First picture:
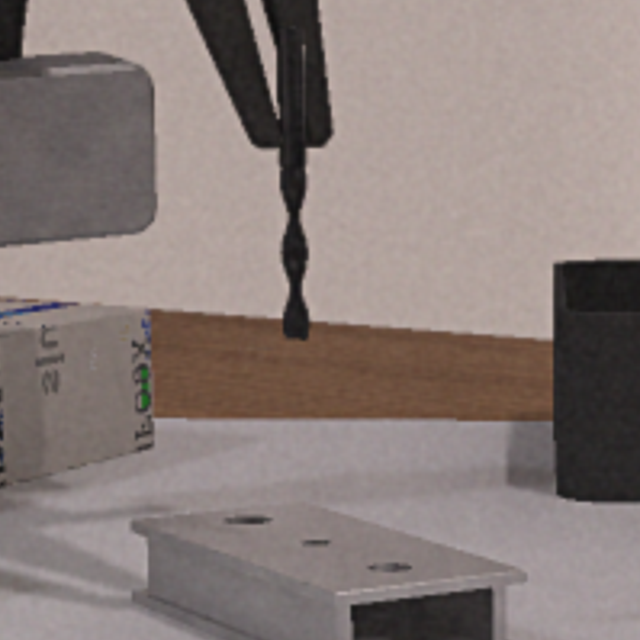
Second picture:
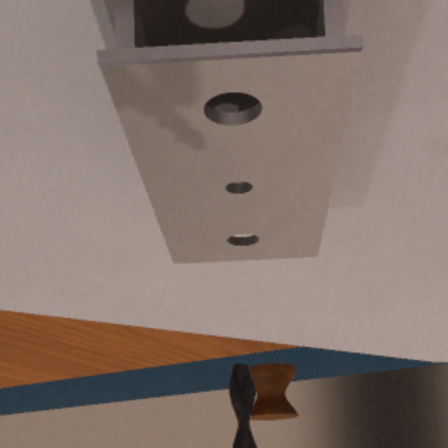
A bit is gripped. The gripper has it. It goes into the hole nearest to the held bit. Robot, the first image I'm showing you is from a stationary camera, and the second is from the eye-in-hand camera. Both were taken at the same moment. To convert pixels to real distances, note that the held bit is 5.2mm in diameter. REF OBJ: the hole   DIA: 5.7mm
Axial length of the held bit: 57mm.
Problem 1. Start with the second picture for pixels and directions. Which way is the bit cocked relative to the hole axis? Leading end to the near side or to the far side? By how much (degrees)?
0 degrees

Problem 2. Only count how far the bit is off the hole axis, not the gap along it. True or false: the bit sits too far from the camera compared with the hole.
False

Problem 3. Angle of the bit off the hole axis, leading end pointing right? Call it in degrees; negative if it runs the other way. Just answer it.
0
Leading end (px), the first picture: (296, 339)
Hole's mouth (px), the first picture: (315, 542)
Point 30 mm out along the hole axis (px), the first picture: (312, 384)
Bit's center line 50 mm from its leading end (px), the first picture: (290, 65)
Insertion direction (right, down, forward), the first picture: [0.01, 0.97, 0.23]
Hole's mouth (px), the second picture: (239, 187)
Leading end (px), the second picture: (241, 365)
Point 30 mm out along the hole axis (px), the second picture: (245, 329)
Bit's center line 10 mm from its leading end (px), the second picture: (243, 416)
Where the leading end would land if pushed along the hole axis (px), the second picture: (233, 178)
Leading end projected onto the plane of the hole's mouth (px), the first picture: (300, 539)

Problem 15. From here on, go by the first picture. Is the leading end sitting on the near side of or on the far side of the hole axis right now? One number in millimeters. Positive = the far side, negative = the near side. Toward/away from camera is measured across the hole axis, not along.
+3.5
